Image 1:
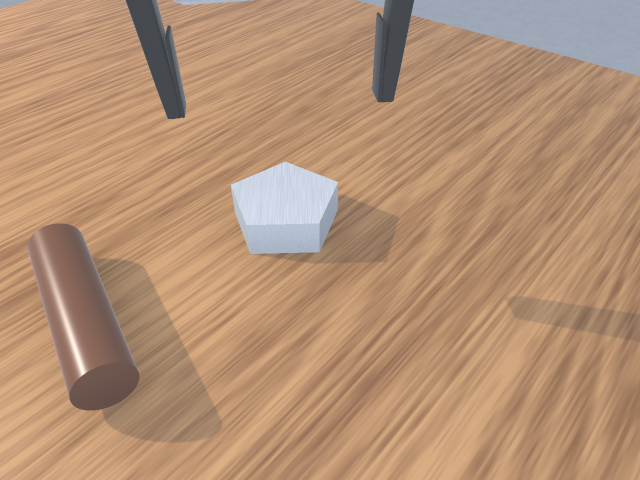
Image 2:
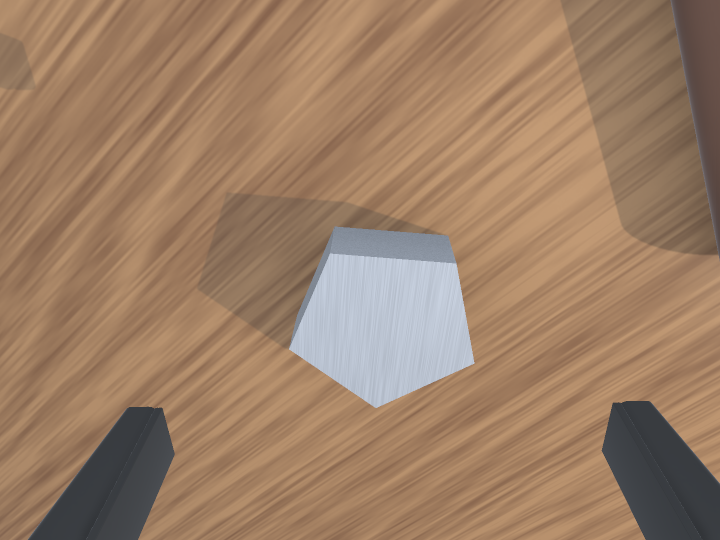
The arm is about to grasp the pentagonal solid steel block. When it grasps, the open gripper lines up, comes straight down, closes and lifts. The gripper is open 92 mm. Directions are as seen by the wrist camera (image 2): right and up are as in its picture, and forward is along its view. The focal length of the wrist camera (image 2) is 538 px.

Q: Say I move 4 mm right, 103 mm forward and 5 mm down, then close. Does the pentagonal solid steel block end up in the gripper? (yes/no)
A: no

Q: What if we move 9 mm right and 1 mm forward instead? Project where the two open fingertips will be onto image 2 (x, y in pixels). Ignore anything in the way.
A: (213, 429) and (647, 424)

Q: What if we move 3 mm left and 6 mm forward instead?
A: (166, 423) and (582, 418)

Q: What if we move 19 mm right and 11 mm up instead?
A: (255, 380) and (695, 374)

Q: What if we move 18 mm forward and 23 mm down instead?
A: (195, 502) and (571, 501)

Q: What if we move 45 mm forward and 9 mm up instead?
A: (221, 356) and (533, 351)

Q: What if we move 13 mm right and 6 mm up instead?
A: (230, 400) and (668, 395)
